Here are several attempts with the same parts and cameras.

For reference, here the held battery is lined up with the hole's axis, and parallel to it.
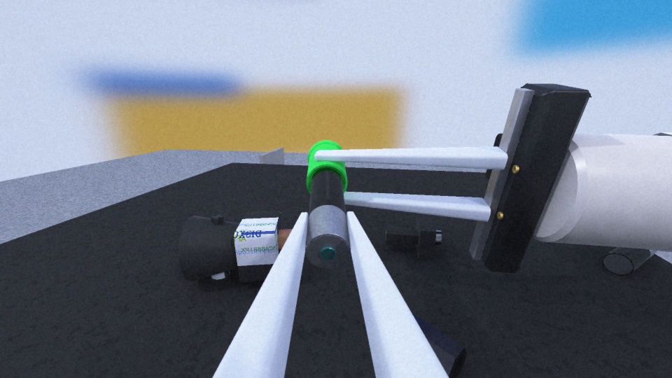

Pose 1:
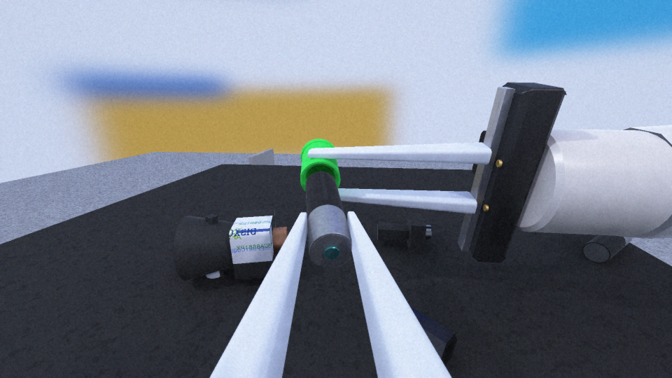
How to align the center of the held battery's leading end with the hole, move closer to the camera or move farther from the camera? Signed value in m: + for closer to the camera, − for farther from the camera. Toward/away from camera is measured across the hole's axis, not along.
-0.0003
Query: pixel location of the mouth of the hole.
(320, 180)
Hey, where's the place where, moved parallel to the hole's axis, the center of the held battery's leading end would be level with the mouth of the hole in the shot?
(320, 180)
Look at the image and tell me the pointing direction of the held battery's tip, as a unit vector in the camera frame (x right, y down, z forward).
[-0.12, -0.45, 0.88]

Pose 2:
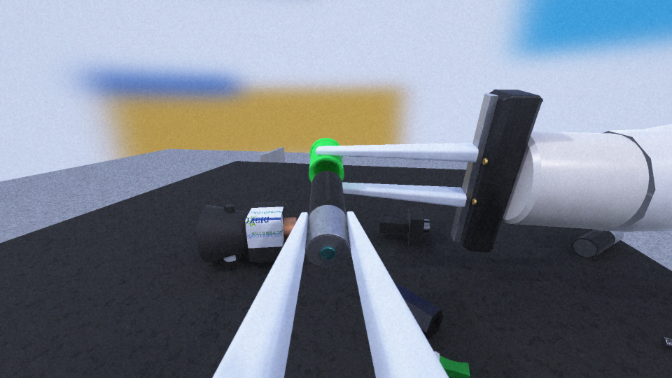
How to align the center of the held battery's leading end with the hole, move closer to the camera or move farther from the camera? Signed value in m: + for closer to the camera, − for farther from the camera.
-0.0074
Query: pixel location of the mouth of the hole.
(326, 174)
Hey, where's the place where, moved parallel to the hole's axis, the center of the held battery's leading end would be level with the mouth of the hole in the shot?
(326, 166)
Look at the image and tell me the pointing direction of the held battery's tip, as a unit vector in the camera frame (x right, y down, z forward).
[-0.04, -0.46, 0.89]

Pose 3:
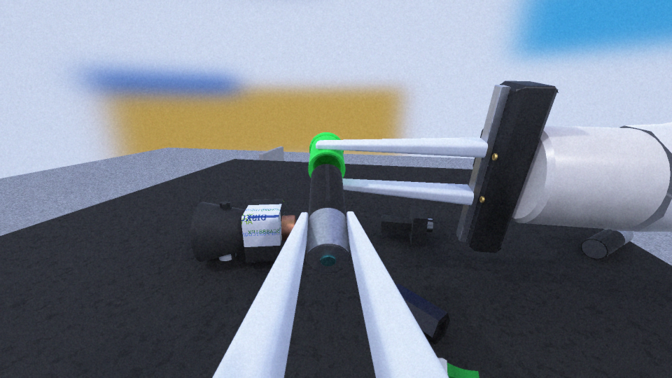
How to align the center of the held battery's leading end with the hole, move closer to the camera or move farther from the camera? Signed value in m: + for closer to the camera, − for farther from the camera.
-0.0057
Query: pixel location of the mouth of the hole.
(326, 169)
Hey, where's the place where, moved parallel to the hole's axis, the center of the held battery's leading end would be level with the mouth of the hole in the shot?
(326, 162)
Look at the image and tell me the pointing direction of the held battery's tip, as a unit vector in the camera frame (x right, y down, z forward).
[-0.04, -0.58, 0.81]

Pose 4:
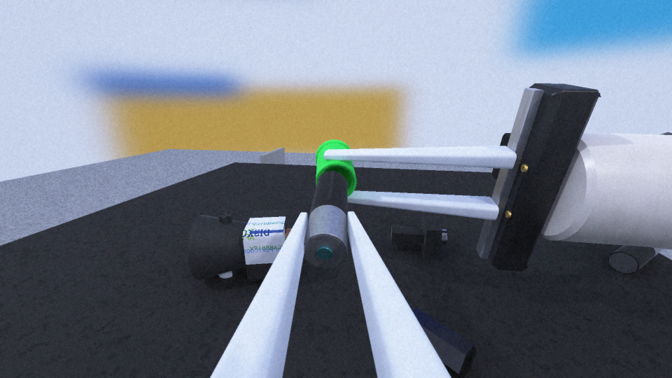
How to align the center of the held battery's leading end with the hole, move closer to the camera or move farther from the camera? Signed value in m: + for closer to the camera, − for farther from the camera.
-0.0002
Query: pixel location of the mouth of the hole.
(336, 182)
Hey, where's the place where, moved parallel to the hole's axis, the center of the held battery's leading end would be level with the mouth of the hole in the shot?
(332, 182)
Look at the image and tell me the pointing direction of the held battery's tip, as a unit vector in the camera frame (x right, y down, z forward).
[0.04, -0.46, 0.89]

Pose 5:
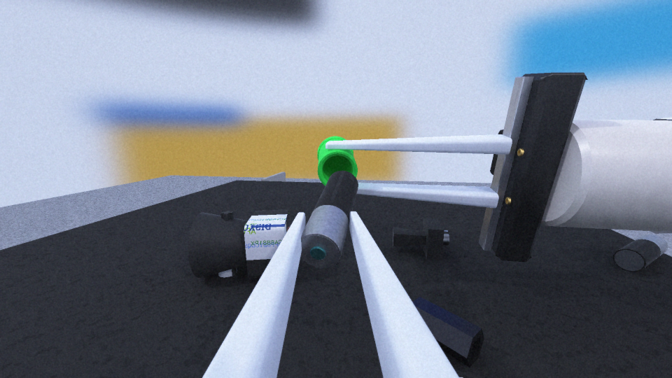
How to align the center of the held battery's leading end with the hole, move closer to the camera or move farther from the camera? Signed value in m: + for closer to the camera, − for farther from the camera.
+0.0064
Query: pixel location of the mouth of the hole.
(337, 171)
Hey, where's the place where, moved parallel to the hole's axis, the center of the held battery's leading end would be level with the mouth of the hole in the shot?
(342, 179)
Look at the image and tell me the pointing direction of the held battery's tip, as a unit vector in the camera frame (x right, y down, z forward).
[0.19, -0.46, 0.87]

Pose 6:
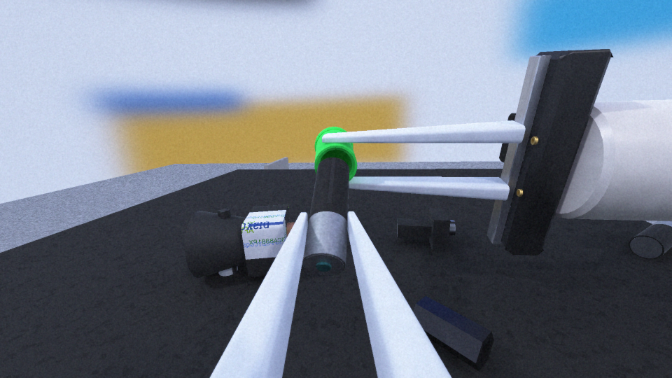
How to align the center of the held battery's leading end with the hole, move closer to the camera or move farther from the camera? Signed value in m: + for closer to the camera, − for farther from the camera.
+0.0008
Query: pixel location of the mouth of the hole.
(335, 166)
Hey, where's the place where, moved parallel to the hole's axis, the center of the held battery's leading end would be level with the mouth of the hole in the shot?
(333, 167)
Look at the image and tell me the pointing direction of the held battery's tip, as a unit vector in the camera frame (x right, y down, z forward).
[0.06, -0.70, 0.71]

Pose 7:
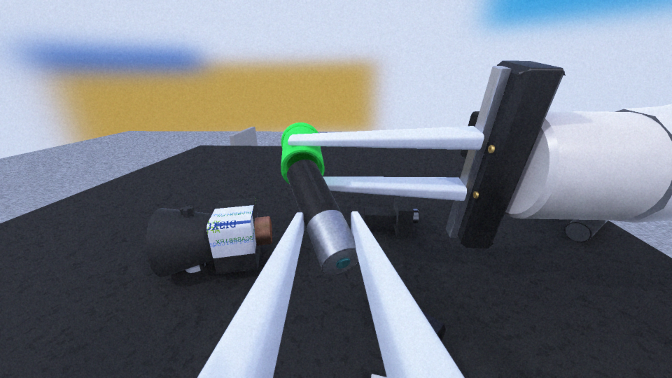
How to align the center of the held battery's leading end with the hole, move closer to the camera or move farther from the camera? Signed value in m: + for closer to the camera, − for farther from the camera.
+0.0003
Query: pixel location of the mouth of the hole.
(302, 169)
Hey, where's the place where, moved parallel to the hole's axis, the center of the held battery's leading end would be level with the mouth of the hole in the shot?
(302, 170)
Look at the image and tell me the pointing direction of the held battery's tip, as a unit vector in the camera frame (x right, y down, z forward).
[-0.36, -0.65, 0.67]
